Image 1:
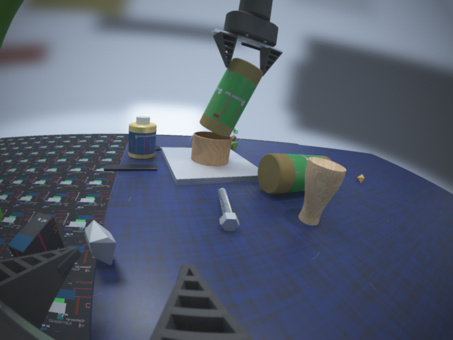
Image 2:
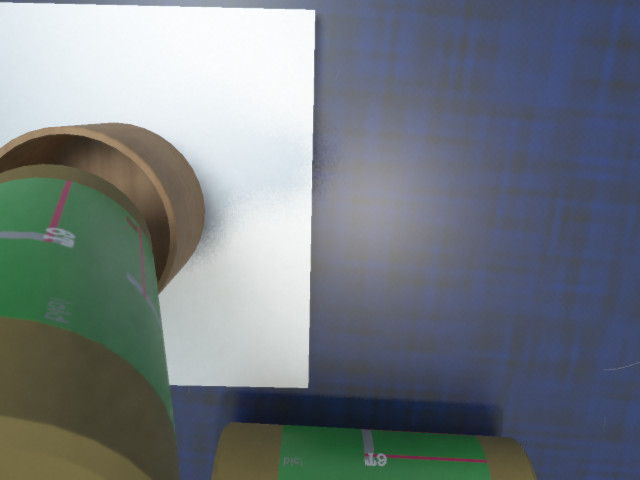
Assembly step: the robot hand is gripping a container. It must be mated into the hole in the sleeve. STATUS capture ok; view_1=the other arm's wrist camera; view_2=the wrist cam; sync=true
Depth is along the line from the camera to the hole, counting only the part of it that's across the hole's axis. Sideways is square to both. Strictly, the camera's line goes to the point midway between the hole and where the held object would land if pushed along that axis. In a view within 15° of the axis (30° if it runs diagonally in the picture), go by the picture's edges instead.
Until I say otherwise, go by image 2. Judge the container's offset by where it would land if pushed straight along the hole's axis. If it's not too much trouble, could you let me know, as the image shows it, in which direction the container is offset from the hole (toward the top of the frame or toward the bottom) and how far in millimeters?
Toward the bottom of the frame, 3 mm
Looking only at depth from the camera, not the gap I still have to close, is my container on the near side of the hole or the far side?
It's on the far side.
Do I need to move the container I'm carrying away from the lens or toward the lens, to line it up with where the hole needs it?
I need to move it toward the lens.
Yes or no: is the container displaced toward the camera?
No
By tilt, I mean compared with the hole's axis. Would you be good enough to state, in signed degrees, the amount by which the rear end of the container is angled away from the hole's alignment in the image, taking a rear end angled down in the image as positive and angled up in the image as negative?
+15°
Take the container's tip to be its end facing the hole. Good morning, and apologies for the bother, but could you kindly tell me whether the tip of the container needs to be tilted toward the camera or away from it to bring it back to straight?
Toward
